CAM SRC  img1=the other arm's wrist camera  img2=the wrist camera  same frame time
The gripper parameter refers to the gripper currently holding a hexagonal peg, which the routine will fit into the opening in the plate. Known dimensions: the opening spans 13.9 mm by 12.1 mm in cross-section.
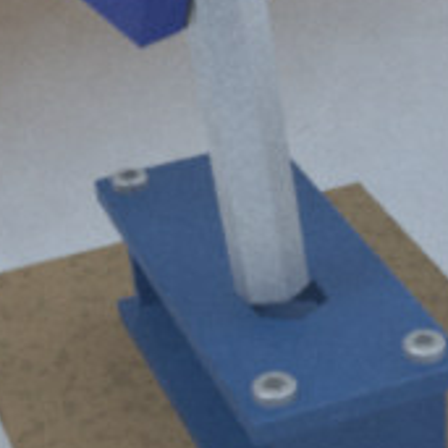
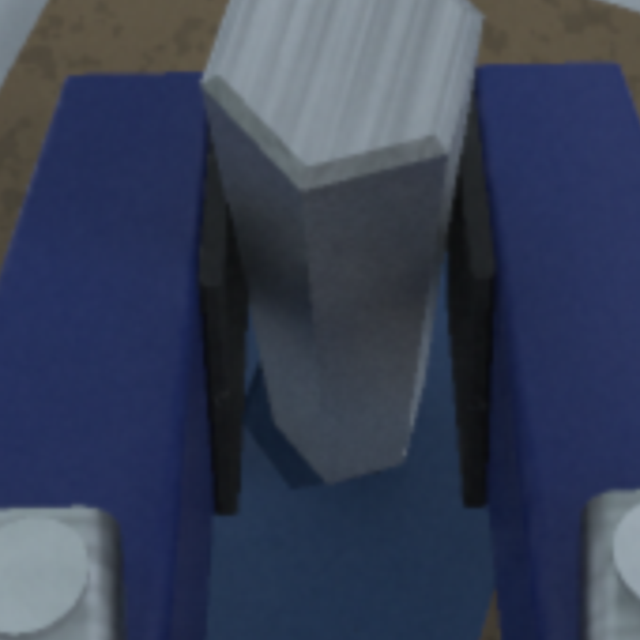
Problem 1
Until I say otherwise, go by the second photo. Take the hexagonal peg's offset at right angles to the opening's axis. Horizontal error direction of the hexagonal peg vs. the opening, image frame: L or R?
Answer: R
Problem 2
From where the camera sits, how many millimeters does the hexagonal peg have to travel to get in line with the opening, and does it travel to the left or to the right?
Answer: 2.0 mm, to the left
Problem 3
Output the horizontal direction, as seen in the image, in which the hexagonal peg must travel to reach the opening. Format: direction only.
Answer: left
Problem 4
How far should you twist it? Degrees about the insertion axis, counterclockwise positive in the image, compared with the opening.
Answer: -5
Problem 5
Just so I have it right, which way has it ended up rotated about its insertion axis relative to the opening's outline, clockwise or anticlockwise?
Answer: Anticlockwise
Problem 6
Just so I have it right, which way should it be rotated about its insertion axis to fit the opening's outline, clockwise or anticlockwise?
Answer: Clockwise
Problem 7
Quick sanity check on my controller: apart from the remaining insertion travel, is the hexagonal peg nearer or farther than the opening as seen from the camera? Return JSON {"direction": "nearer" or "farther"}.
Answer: {"direction": "nearer"}
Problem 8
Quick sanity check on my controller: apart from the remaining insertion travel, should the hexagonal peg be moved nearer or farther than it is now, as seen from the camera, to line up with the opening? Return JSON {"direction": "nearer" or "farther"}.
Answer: {"direction": "farther"}
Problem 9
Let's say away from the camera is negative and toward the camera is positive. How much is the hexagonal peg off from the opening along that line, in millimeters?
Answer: +0.9 mm
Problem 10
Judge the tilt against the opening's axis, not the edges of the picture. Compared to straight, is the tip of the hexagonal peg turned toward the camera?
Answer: No
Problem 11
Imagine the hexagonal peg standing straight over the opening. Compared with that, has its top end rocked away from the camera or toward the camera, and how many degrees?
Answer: Toward the camera, 6 degrees.
